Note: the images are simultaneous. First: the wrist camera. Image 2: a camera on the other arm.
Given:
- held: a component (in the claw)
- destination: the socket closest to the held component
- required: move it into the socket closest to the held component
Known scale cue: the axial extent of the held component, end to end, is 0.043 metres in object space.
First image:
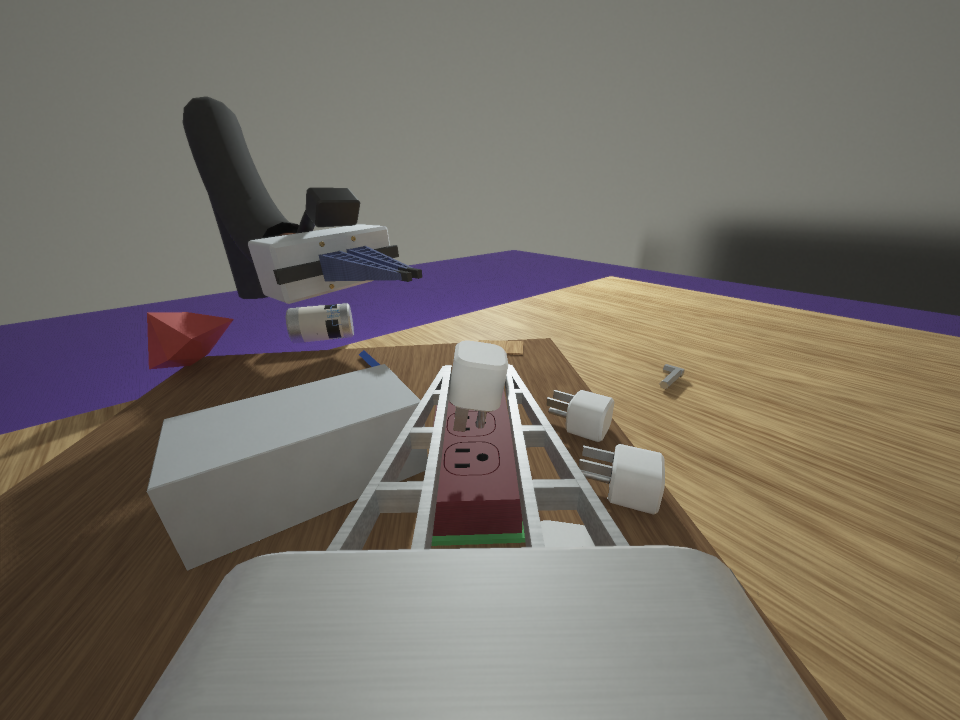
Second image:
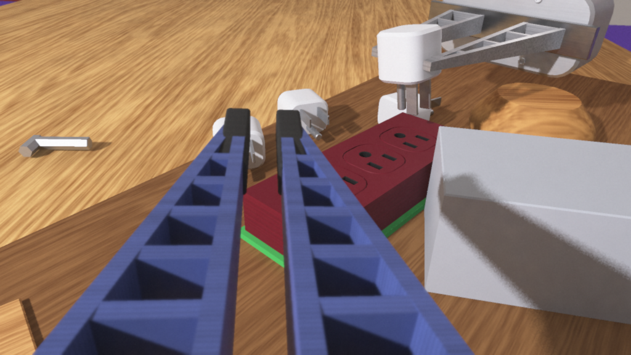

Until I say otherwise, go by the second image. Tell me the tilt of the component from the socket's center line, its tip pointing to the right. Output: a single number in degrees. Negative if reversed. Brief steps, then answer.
Tip at [410, 110]
30 mm back along its center line: [409, 54]
If it were straight, that would be at [418, 55]
The difference has a component of 9.0 px to the left
At about 1.97 px/mm, that's 9.0 / 1.97 = 4.6 mm
Its back end leans asin(4.6 / 30) = 9° that way, so its tip points to the right
=> +9
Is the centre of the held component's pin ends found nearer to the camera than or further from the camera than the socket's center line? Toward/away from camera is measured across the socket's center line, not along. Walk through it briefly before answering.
The second image: tip at [410, 110], socket at [408, 138]
The first image: tip at [468, 425], socket at [471, 457]
Let g be the gap along the axis, d the offset away from the second image's camera, and s the offset to the right in the second image
s ≈ -0.8 mm
In the second image it looks 15.4 mm out along the axis: 0.9 g + 0.43 d = 15.4
In the first image it looks 16.8 mm out along the axis: 0.77 g - 0.56 d - 0.31 s = 16.8
Solving: g = 18.8 mm, d = -3.6 mm
=> Nearer
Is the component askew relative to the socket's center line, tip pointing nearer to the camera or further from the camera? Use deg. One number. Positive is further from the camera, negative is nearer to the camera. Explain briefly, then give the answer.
If it were straight, the component would be seen about 68° from end-on
It's seen about 73° from end-on
Its back end leans 73 - 68 = 5° further from the camera, so its tip points nearer to the camera
=> -5
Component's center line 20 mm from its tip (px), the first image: [474, 393]
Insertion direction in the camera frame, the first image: [0.01, 0.91, 0.42]
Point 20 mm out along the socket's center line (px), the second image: [413, 105]
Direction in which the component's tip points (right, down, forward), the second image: [0.11, 0.91, 0.41]
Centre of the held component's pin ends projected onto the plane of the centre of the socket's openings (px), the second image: [406, 141]
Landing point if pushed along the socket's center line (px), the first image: [469, 453]
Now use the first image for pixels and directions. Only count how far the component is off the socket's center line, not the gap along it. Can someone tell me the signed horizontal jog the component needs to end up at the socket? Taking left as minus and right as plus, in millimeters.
+1.0 mm
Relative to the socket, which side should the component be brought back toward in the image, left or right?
Right
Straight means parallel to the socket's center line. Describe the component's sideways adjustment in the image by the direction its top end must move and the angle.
Left, 10°
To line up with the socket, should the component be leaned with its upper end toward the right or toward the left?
Its upper end should be leaned toward the left.
